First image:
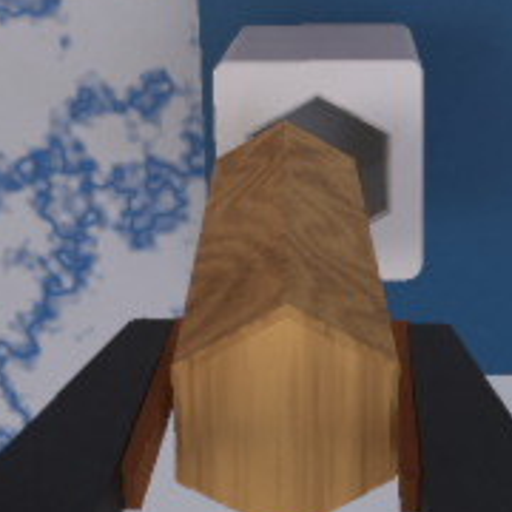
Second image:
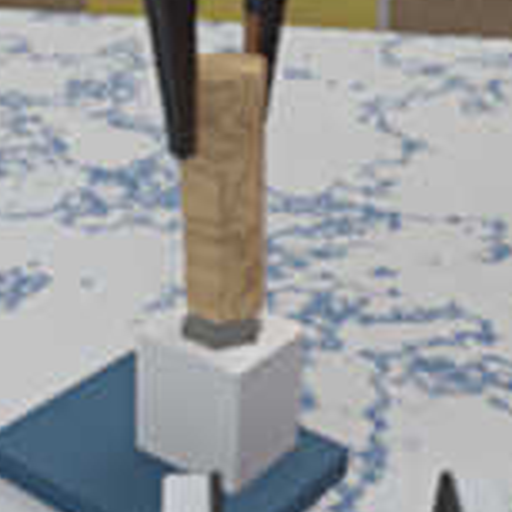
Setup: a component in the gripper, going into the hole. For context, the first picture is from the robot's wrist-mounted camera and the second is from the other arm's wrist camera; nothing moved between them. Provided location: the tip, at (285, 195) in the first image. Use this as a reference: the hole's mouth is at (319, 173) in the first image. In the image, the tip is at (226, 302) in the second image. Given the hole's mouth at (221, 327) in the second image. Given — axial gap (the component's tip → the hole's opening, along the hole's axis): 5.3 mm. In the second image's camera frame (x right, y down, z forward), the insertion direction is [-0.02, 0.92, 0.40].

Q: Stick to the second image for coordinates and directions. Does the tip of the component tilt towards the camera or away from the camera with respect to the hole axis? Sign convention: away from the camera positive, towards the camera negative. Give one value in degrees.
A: 2
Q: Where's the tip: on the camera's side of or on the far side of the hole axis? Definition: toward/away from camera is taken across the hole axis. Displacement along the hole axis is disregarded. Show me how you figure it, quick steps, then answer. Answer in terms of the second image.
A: The second image: tip at (226, 302), hole at (221, 327)
The first image: tip at (285, 195), hole at (319, 173)
Let g be the gap along the axis, d the offset away from the second image's camera, and s the offset to the right in the second image
s ≈ 1.4 mm
In the second image it looks 7.5 mm out along the axis: 0.87 g + 0.5 d = 7.5
In the first image it looks -5.2 mm across the axis (right is positive): -0.73 d - 0.69 s = -5.2
Solving: g = 5.3 mm, d = 5.8 mm
Answer: Far side
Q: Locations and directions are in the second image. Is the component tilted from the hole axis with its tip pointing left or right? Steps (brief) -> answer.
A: Tip at (226, 302)
50 mm back along its center line: (223, 151)
If it were straight, that would be at (233, 148)
The difference has a component of 9.7 px left
At about 3.53 px/mm, that's 9.7 / 3.53 = 2.7 mm
Its back end leans asin(2.7 / 50) = 3° that way, so its tip points right
Answer: Right
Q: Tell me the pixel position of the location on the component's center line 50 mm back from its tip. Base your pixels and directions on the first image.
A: (285, 321)
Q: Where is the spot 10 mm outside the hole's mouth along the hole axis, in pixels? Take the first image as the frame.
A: (317, 190)
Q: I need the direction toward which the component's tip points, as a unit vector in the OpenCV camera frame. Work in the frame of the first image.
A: [-0.05, -0.26, 0.96]
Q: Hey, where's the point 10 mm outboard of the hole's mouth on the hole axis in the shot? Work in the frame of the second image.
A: (222, 298)
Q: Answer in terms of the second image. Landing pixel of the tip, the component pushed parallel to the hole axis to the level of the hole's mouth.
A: (226, 318)
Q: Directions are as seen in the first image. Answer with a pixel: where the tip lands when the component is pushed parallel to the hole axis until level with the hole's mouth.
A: (286, 186)
